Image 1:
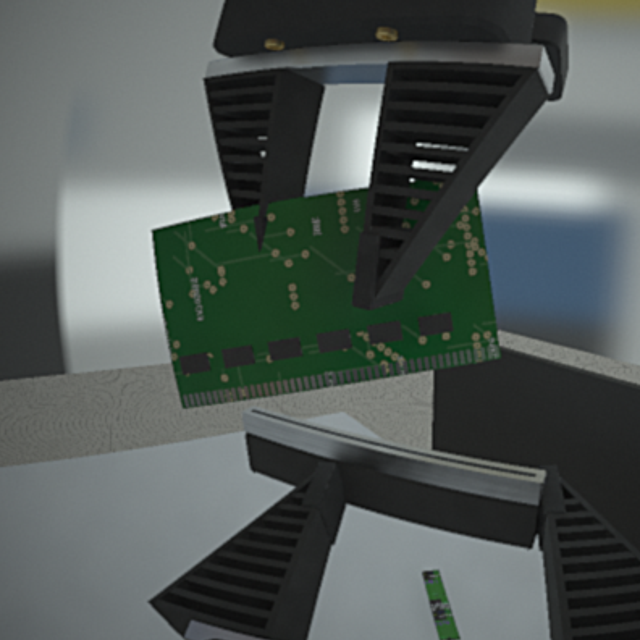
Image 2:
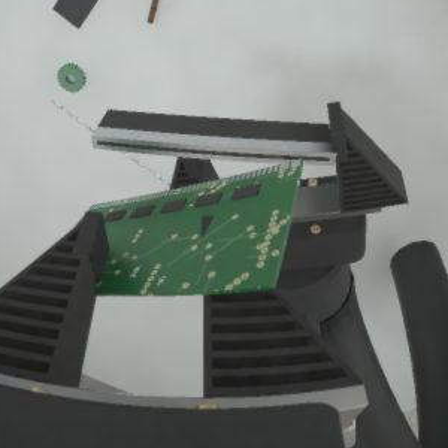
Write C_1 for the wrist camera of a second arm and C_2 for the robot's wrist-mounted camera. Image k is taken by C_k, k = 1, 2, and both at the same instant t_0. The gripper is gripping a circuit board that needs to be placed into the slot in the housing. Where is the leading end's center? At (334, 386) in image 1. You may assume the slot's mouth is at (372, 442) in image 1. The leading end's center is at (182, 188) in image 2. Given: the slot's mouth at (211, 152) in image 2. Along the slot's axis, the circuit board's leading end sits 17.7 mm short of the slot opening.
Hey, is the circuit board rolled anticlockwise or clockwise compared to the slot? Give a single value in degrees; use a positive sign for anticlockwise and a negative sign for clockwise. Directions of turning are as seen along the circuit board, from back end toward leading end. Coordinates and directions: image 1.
28
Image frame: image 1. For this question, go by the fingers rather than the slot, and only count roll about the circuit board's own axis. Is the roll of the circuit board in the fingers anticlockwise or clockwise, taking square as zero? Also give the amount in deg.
28° anticlockwise
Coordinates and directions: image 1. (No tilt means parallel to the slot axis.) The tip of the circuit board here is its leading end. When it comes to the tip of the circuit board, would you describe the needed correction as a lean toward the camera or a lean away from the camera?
Away
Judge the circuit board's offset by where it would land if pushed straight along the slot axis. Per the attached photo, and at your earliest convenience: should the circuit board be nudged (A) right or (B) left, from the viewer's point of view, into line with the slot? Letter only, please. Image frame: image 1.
A
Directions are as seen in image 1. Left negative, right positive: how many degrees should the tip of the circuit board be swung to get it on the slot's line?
-10°
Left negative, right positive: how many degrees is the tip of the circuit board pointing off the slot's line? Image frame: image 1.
10°
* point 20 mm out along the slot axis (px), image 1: (370, 378)
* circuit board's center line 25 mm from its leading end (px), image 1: (318, 296)
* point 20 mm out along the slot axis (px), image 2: (205, 184)
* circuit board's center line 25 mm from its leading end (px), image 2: (155, 233)
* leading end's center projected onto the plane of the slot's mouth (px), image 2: (189, 161)
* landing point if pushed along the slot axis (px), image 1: (337, 443)
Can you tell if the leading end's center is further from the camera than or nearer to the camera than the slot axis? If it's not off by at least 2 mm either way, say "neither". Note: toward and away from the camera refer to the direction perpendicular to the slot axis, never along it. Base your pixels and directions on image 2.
further
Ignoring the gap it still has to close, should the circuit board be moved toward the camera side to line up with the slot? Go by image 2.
Yes
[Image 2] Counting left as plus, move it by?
-8.0 mm
